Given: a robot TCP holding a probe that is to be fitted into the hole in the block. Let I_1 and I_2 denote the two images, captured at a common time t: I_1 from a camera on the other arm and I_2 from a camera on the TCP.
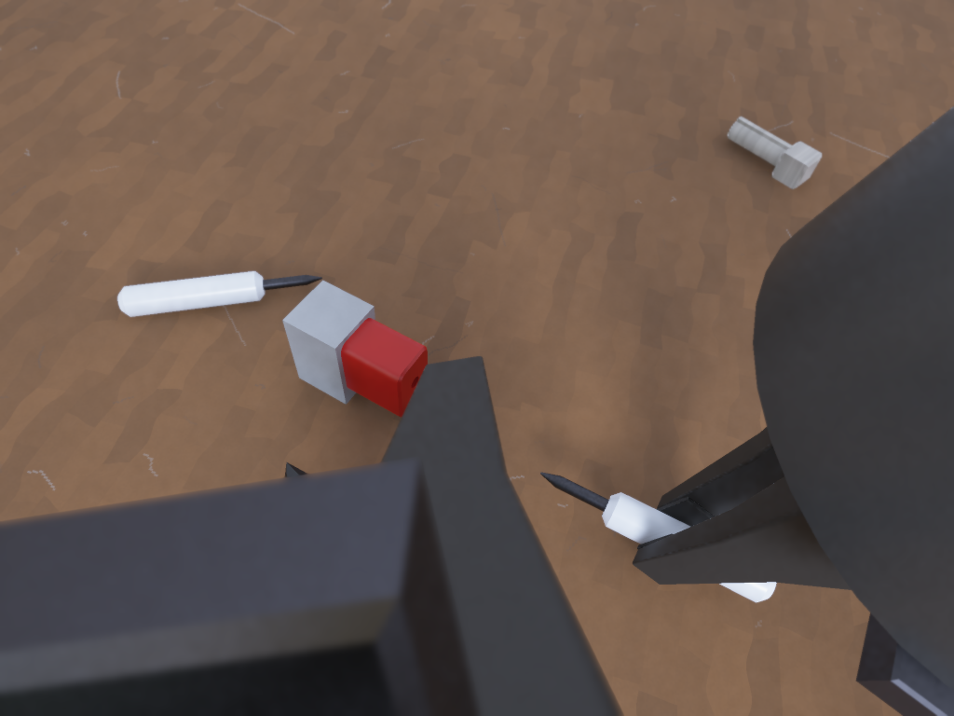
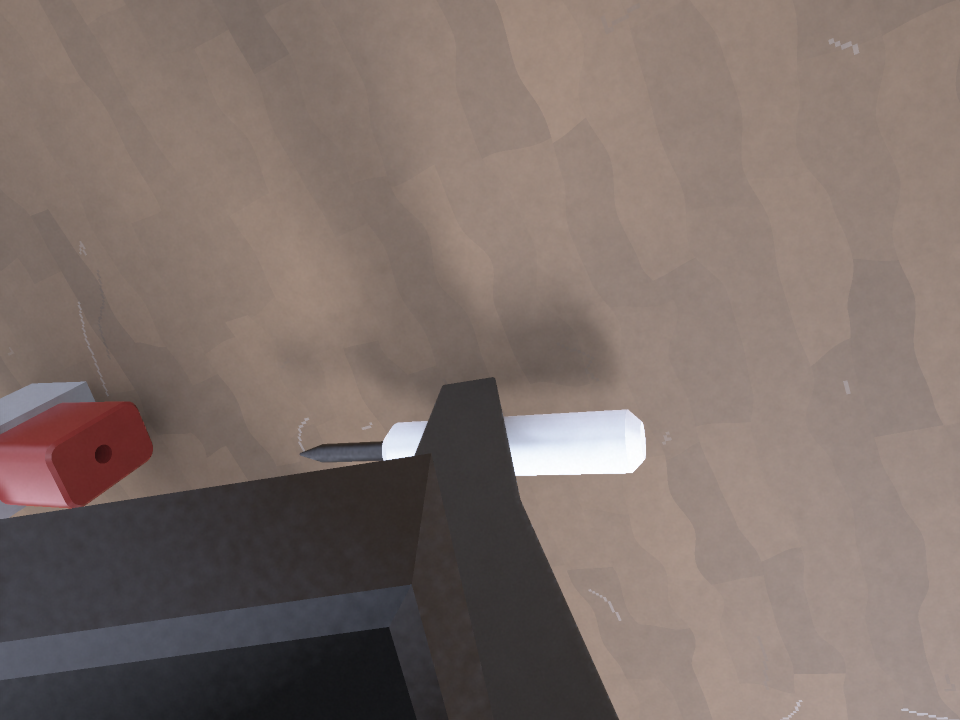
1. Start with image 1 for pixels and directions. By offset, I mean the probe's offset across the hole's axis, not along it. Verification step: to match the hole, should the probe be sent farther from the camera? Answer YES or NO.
NO

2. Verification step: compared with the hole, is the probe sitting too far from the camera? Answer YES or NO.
YES

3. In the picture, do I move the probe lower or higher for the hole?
Move it higher in the picture.

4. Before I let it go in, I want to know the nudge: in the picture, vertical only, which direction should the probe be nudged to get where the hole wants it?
Up

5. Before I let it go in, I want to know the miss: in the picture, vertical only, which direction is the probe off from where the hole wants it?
Down

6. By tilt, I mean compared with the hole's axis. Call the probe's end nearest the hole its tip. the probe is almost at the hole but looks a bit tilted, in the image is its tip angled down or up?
its tip is angled down.

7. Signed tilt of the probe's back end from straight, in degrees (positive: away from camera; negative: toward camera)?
+2°

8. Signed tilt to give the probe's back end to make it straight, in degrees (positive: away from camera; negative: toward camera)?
-2°

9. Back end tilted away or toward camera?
away
